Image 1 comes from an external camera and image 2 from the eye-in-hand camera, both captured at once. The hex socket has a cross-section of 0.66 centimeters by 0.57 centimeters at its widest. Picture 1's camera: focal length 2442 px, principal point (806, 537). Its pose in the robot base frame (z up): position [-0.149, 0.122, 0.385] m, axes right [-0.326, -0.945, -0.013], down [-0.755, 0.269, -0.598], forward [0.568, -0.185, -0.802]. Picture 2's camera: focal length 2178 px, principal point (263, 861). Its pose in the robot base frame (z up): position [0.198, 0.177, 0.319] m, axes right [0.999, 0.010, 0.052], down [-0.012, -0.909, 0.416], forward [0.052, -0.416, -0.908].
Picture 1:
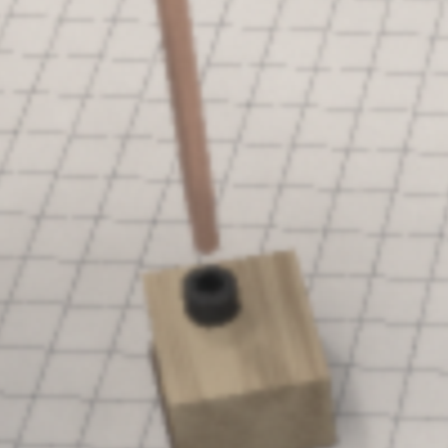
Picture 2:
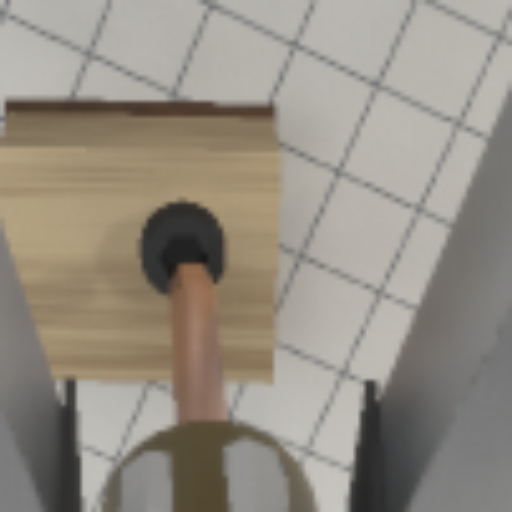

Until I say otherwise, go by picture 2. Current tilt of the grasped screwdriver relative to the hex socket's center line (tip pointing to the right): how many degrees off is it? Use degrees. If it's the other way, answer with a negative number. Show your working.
Tip at (191, 283)
50 mm back along its center line: (201, 416)
If it were straight, that would be at (201, 416)
The difference has a component of 0.0 px to the left
At about 9.36 px/mm, that's 0.0 / 9.36 = 0.0 mm
Its back end leans asin(0.0 / 50) = 0° that way
=> 0
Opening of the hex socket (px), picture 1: (209, 283)
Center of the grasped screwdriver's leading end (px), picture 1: (206, 246)
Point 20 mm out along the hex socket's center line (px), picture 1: (198, 210)
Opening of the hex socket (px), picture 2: (183, 258)
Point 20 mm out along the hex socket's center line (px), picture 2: (186, 303)
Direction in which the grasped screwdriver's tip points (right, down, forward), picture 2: [-0.05, -0.51, 0.86]
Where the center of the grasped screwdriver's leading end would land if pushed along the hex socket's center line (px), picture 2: (190, 263)
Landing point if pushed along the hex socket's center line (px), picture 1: (211, 279)
